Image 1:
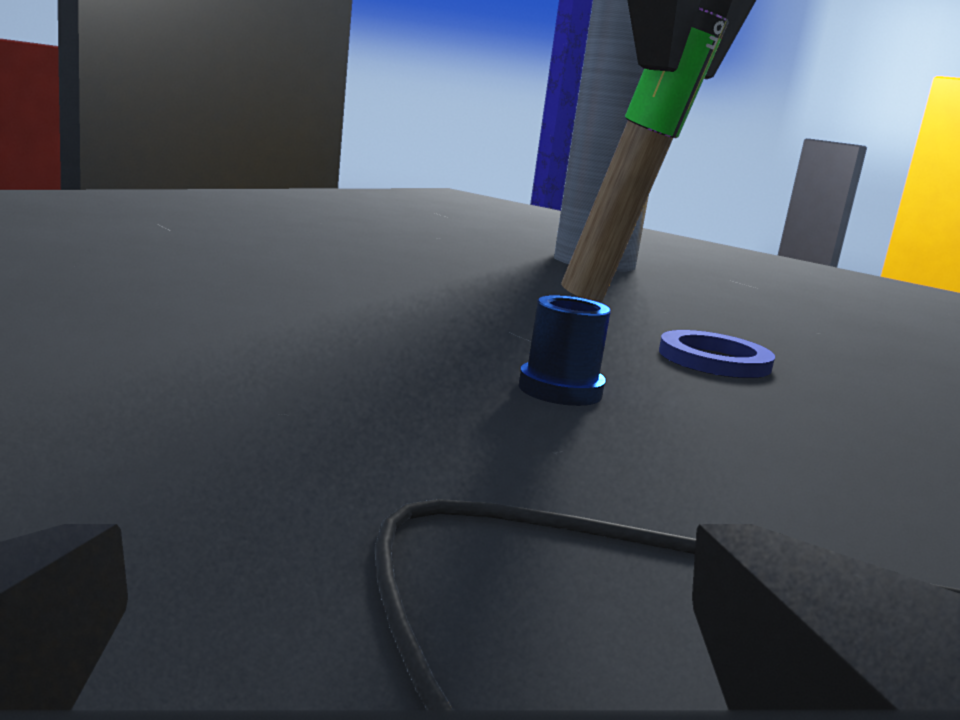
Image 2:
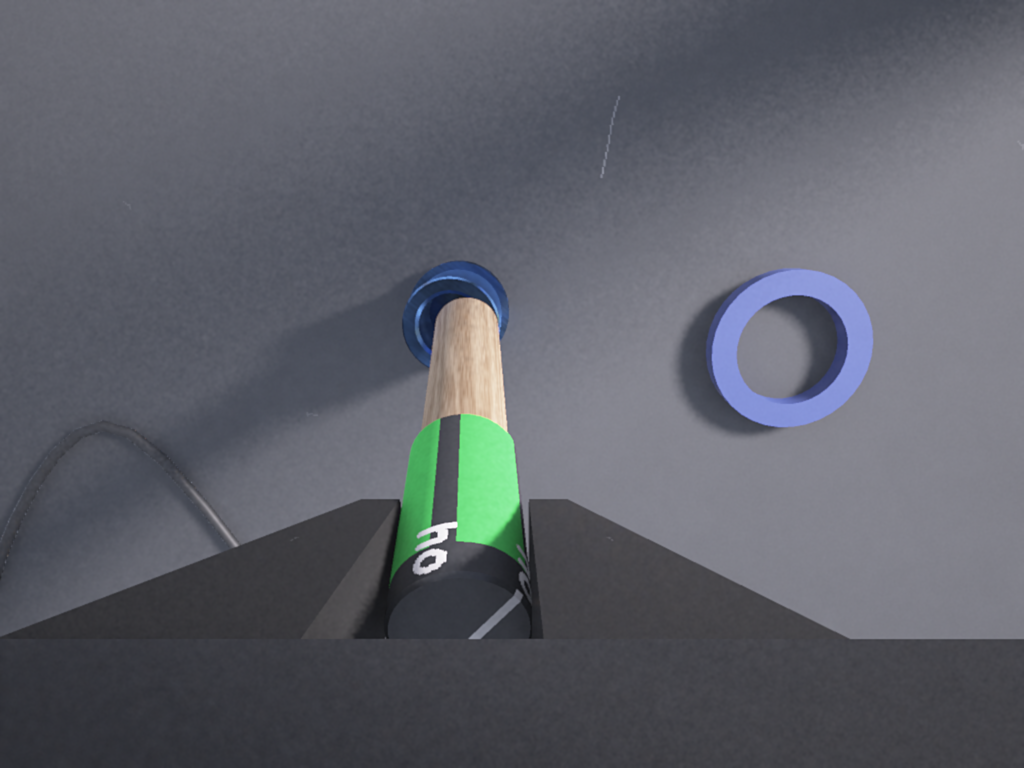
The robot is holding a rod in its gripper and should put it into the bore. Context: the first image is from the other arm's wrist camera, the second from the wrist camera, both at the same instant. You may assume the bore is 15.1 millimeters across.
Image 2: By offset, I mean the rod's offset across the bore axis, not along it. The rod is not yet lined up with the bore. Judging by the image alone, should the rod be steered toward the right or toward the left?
Toward the left
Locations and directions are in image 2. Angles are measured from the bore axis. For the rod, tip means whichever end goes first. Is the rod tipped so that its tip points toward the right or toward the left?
Its tip points toward the left.
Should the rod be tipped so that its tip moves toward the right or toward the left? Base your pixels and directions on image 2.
Its tip should move toward the right.
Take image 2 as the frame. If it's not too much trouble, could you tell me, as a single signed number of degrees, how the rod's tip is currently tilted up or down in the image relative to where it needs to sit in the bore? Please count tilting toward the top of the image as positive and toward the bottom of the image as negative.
+14°
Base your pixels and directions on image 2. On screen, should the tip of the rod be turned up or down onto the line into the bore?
down
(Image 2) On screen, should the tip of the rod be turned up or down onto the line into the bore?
down
